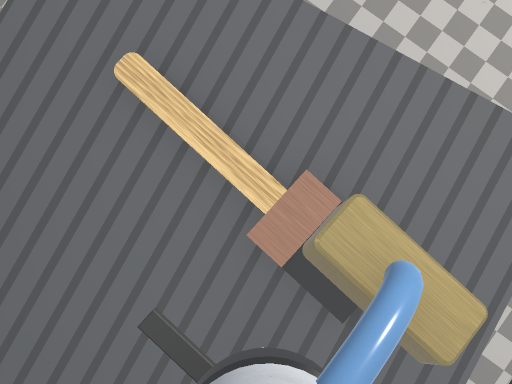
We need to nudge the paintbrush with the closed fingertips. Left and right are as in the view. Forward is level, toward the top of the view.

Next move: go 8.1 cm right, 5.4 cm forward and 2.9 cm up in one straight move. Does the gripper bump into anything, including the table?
No.
